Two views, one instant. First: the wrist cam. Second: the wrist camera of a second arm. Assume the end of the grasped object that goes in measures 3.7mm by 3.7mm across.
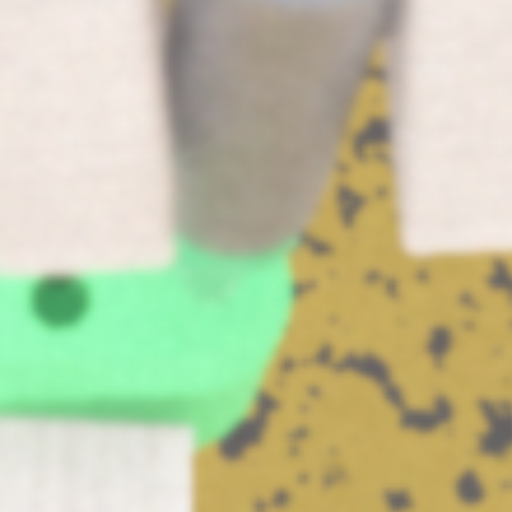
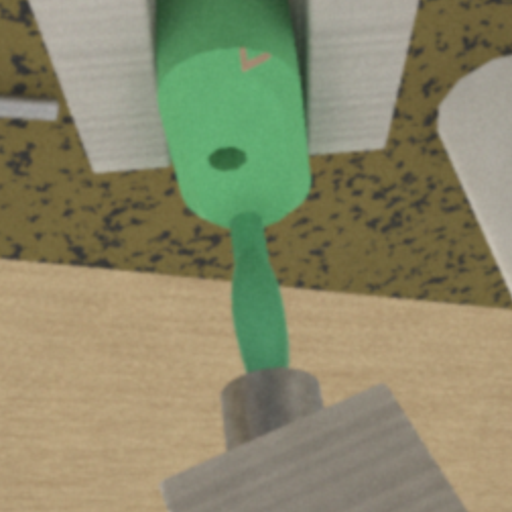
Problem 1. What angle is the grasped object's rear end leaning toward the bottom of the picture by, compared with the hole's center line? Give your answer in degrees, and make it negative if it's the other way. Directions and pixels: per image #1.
-2
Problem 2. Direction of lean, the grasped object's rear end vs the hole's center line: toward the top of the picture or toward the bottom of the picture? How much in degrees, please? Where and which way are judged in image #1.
2 degrees up
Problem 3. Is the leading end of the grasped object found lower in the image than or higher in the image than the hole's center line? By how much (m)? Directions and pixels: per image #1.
0.0012 m higher
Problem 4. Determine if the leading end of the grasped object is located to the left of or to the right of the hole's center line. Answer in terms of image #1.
Right
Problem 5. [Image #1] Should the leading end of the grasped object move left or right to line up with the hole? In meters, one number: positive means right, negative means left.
-0.0099
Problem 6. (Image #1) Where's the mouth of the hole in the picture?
(60, 299)
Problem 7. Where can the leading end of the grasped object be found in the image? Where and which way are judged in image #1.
(209, 279)
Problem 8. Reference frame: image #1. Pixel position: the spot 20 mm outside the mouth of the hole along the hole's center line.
(65, 217)
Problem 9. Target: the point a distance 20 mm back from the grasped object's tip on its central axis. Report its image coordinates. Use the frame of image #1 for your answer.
(234, 179)
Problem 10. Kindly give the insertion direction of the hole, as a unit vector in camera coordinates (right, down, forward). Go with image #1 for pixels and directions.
[-0.05, 0.29, 0.96]
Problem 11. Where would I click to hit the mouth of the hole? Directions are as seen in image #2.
(227, 159)
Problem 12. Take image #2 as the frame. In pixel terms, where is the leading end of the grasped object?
(246, 221)
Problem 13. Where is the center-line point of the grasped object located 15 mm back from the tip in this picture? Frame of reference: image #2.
(262, 340)
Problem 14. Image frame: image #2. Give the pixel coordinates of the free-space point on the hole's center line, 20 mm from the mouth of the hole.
(240, 326)
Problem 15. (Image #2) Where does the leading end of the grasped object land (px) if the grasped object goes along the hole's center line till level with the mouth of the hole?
(245, 211)
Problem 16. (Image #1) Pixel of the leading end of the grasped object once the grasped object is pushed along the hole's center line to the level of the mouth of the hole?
(208, 284)
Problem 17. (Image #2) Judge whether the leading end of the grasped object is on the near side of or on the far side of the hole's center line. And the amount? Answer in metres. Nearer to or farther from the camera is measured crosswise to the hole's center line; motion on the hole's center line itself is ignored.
0.0099 m to the far side
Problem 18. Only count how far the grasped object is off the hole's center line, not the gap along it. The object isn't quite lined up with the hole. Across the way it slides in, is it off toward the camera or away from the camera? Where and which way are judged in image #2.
away
